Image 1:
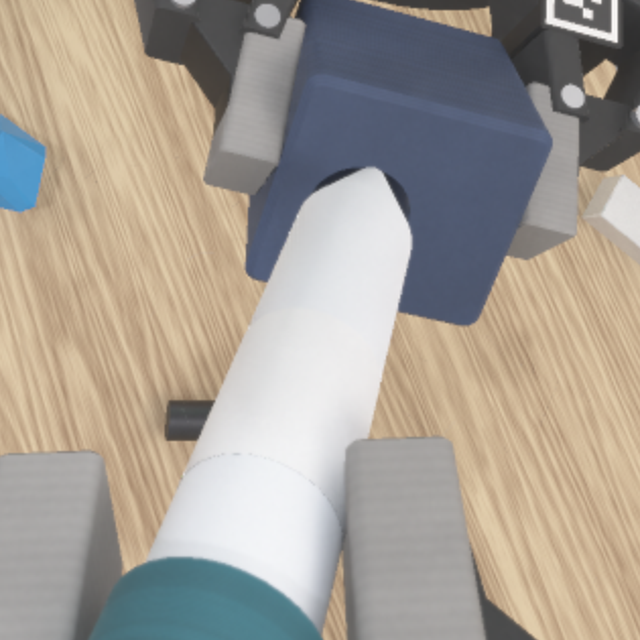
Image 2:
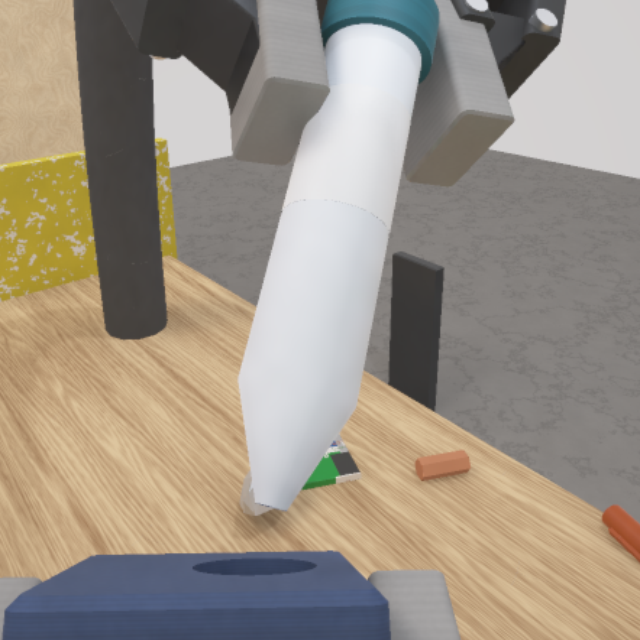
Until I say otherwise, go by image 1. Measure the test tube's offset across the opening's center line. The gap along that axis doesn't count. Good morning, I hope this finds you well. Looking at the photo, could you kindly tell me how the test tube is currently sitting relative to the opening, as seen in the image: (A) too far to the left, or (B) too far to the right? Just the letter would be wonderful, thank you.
B

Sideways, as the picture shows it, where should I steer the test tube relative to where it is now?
Further left

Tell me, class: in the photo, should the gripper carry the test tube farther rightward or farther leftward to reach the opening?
It should carry it farther leftward.

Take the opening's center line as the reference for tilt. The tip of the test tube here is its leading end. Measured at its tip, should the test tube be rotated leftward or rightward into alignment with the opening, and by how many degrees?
Leftward, 15.2°

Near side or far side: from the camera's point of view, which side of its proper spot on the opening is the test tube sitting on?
Near side

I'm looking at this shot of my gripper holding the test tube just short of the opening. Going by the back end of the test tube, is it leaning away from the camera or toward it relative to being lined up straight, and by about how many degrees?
Toward the camera, 2.2°

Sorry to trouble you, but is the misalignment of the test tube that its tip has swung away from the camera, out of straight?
Yes

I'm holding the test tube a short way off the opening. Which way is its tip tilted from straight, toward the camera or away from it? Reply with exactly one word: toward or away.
away
